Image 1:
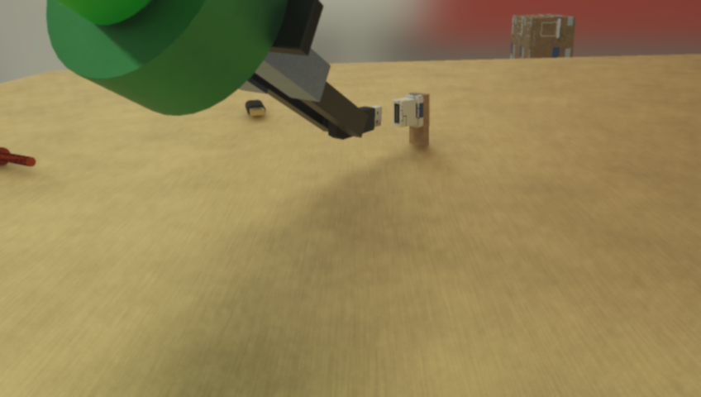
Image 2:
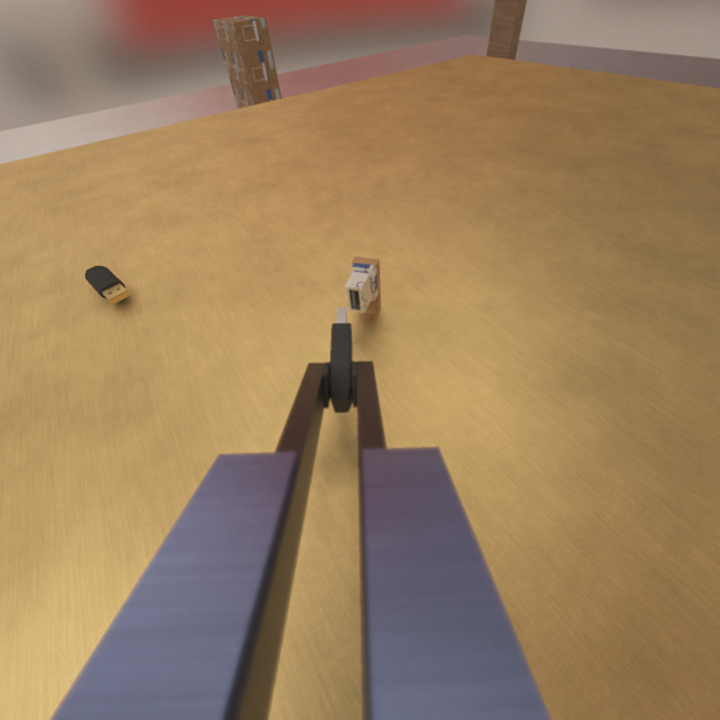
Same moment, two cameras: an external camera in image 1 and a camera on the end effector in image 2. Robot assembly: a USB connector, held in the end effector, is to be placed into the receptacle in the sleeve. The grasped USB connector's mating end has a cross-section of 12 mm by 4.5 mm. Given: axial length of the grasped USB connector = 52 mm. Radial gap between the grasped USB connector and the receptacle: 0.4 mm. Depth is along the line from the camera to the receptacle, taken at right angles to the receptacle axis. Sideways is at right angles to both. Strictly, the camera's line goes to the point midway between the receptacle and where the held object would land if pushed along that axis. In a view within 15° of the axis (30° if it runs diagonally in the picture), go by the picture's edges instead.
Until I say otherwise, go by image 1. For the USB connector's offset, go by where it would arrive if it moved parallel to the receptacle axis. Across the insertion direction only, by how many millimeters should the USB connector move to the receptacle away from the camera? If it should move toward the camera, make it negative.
-1.3 mm
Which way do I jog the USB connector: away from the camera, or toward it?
toward
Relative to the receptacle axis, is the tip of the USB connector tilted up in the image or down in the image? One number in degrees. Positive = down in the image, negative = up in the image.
-3
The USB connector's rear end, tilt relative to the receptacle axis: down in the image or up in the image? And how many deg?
3 deg down
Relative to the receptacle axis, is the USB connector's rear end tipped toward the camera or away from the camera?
Toward
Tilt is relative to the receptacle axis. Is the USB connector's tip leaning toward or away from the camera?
It's leaning away from the camera.
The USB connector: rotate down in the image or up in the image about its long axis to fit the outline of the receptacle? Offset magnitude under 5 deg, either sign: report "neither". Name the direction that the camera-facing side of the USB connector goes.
neither
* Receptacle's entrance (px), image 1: (397, 113)
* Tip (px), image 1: (378, 115)
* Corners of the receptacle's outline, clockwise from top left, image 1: (394, 103), (399, 104), (399, 124), (394, 122)
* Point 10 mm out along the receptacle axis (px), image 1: (385, 115)
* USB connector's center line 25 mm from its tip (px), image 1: (357, 121)
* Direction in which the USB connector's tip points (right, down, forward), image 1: [0.53, -0.25, 0.81]
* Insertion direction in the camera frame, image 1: [0.79, -0.21, 0.58]
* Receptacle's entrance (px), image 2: (354, 300)
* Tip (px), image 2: (342, 316)
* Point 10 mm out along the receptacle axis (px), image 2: (348, 312)
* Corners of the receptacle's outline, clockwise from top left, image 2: (348, 289), (358, 290), (360, 310), (351, 308)
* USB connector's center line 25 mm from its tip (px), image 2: (341, 354)
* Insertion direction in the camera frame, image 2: [0.32, -0.73, 0.61]
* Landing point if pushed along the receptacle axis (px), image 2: (352, 298)
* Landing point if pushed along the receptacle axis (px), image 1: (395, 112)
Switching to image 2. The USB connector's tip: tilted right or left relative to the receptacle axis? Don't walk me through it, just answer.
Left
